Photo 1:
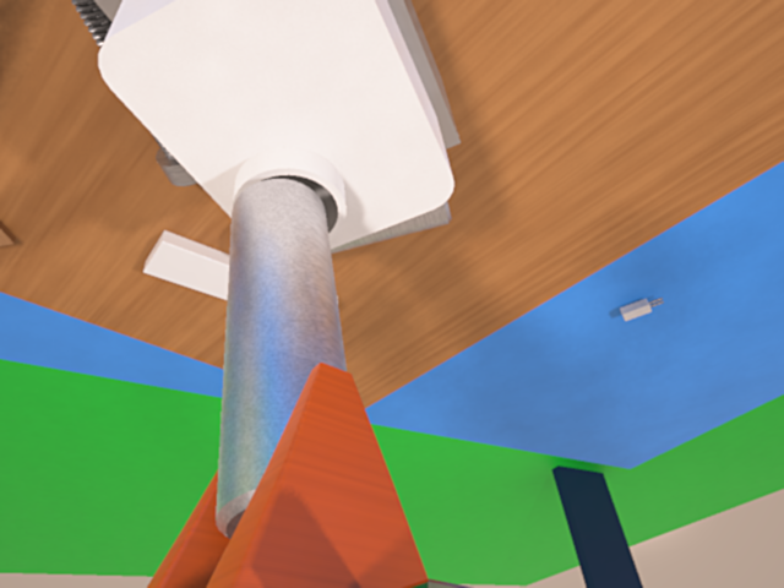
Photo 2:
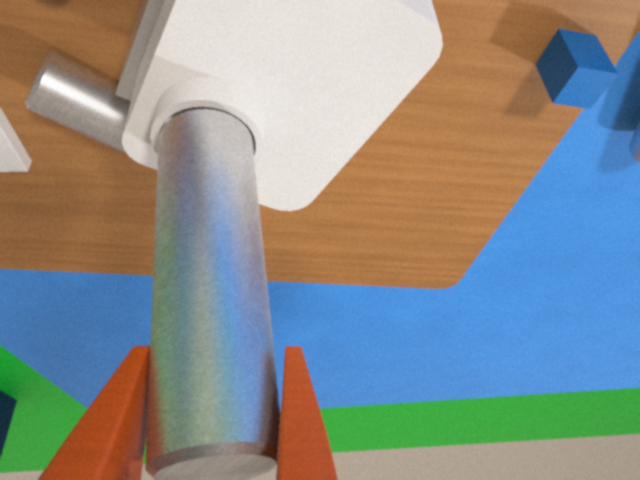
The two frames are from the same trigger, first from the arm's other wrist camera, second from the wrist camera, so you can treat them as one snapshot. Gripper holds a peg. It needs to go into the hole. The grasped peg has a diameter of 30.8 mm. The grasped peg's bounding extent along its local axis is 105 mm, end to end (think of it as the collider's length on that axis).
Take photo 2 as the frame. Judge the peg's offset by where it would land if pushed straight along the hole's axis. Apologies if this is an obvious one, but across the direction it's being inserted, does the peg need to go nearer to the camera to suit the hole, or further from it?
further
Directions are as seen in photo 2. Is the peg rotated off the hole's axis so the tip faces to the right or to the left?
left
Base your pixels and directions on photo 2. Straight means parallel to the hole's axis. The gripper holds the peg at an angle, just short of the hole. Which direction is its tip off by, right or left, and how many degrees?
Left, 6 degrees
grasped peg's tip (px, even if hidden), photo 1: (279, 213)
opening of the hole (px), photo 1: (290, 213)
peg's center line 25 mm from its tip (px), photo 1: (281, 263)
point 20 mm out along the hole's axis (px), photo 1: (289, 255)
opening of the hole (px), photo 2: (208, 144)
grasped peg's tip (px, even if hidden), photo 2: (206, 141)
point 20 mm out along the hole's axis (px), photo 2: (203, 188)
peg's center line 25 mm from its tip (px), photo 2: (208, 198)
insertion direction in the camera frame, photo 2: [-0.04, -0.82, 0.57]
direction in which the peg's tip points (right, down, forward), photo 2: [-0.14, -0.81, 0.56]
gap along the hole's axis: 2.9 mm
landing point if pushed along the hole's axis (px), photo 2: (206, 135)
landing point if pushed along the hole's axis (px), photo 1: (279, 208)
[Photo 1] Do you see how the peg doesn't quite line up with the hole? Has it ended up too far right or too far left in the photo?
It's ended up too far left.
